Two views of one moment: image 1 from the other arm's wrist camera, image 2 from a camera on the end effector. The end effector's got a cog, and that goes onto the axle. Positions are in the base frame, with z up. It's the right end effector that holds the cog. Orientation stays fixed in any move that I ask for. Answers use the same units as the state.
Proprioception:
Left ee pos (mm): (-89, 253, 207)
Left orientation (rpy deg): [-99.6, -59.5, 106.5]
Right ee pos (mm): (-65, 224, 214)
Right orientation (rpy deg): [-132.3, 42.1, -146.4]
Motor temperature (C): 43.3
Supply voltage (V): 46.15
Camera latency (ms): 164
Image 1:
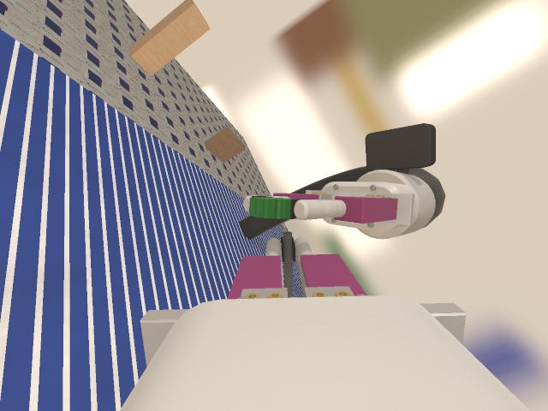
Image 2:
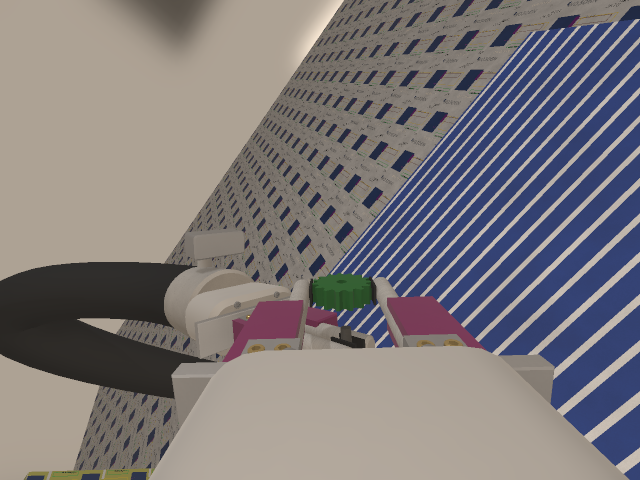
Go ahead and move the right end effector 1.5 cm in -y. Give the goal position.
(-65, 209, 214)
